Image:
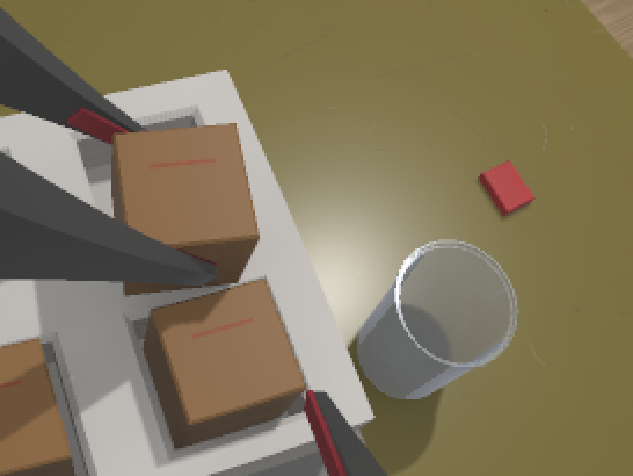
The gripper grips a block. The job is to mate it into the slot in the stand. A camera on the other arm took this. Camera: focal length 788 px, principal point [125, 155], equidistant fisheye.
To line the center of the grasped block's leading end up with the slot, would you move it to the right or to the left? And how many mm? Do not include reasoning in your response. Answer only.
left, 8.4 mm

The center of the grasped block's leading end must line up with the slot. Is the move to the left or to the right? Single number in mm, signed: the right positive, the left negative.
-8.4

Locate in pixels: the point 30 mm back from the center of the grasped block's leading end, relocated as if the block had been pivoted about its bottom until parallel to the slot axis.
[184, 184]

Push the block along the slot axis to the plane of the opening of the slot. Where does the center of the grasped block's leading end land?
[172, 242]

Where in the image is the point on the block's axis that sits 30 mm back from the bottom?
[183, 191]

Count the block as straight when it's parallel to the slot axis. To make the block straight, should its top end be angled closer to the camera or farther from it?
It should be angled farther from the camera.

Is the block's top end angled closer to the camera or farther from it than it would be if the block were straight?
It's angled closer to the camera.

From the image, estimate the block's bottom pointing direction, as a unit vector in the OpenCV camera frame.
[-0.03, 0.47, 0.88]

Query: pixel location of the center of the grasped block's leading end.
[173, 237]

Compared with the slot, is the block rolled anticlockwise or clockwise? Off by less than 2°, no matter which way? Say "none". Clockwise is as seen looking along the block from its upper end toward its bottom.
clockwise

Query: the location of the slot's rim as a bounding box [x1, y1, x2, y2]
[75, 111, 235, 246]

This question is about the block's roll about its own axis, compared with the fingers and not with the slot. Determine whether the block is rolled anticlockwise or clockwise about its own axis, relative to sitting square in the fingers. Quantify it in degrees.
clockwise, 9°

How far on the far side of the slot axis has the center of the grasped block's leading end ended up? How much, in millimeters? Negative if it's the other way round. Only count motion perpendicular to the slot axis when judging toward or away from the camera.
-20.7

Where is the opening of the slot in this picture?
[153, 175]
